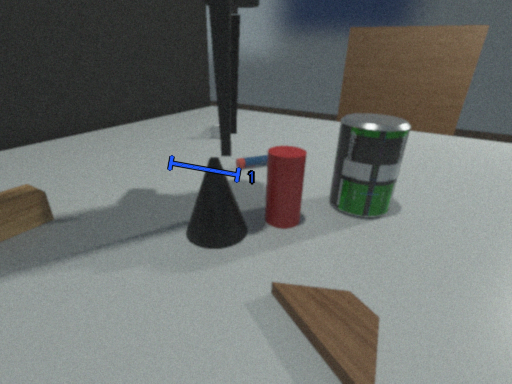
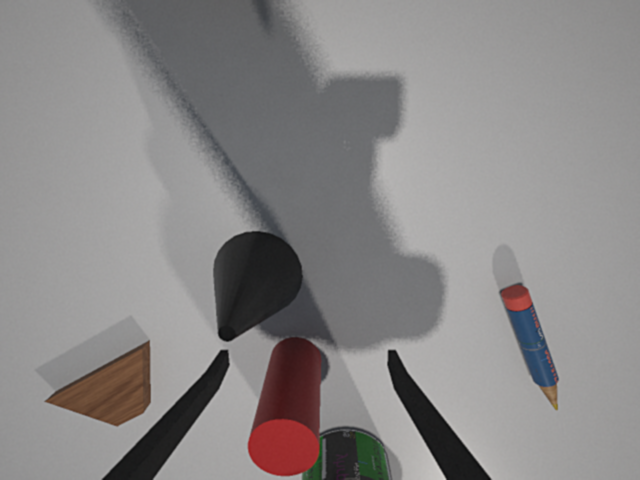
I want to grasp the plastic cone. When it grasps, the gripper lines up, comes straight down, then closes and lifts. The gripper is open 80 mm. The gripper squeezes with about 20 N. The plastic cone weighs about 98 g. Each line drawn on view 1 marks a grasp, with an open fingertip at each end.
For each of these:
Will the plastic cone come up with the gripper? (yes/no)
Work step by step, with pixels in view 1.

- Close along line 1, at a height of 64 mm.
Open fingertips: (170, 162) and (237, 174)
Way in: clear.
The fingers overlap it by 12 mm from their tips.
They only catch its edge, so the first finger pushes it aside.
Answer: no
